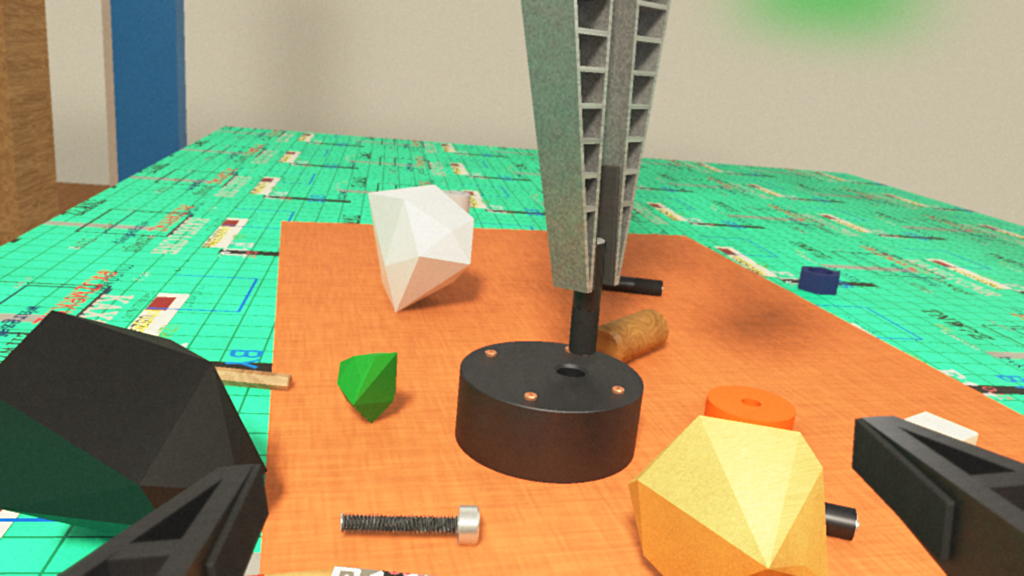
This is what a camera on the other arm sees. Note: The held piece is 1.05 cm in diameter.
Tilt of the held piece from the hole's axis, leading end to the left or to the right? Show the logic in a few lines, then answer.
Leading end at (582, 351)
20 mm back along its center line: (586, 301)
If it were straight, that would be at (588, 301)
The difference has a component of 1.6 px to the left
At about 2.67 px/mm, that's 1.6 / 2.67 = 0.6 mm
Its tail end leans asin(0.6 / 20) = 2° that way, so its leading end points to the right
Answer: Right

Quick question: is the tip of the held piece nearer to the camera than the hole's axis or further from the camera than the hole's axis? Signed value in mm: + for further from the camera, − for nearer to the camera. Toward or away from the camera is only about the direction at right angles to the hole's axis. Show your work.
Leading end at (582, 351), hole at (571, 370)
Gap along the axis ≈ 6.7 mm
Pushed straight in, it lands at (580, 367)
Its miss has a component of 4.4 px further from the camera
Scale that way ≈ 0.94 px/mm
Offset = 4.4 / 0.94 = 4.7 mm
Answer: 4.7
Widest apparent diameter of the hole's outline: 29 px
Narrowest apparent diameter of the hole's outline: 11 px
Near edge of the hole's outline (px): (570, 375)
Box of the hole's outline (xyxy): [556, 364, 585, 376]
